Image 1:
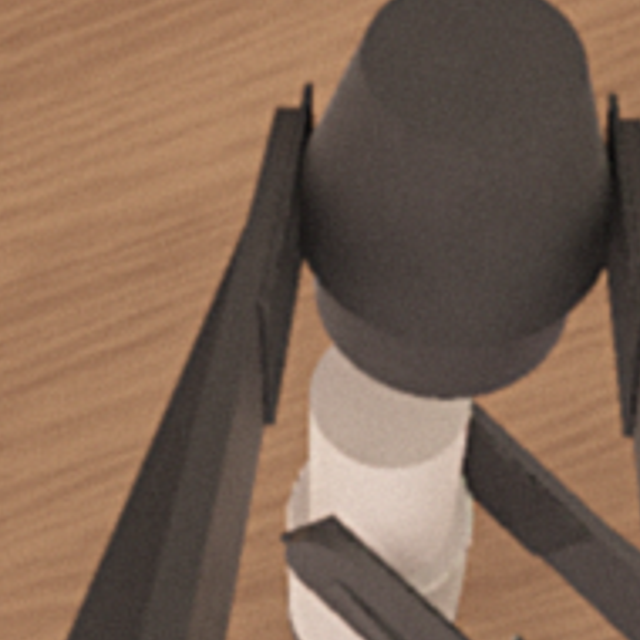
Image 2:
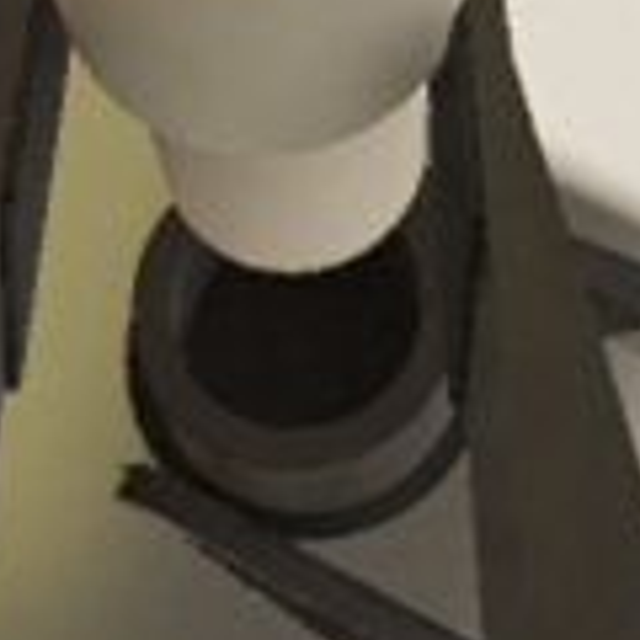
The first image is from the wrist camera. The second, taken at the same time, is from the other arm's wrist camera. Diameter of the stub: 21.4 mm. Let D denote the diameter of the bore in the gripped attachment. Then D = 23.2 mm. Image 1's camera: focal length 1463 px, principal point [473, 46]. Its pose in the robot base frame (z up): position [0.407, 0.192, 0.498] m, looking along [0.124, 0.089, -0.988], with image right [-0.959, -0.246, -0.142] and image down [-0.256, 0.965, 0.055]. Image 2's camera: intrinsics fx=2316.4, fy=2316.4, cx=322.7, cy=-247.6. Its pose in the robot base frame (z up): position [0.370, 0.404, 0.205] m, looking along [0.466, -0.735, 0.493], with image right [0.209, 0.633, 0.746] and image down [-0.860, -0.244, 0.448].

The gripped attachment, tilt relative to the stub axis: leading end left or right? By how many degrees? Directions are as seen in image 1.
0°
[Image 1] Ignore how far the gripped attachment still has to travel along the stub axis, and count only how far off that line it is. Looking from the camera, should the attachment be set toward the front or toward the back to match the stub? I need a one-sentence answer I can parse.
It should be set toward the back.
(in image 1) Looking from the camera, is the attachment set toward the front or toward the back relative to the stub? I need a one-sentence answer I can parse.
It is set toward the front.
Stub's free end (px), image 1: [390, 393]
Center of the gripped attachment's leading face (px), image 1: [443, 284]
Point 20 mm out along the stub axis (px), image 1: [397, 313]
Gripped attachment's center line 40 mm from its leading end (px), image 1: [474, 65]
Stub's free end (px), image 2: [292, 140]
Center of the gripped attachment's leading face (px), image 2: [296, 300]
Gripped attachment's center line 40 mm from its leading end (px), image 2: [321, 411]
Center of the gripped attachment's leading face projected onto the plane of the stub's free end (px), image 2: [277, 201]
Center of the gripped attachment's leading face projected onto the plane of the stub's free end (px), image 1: [428, 404]
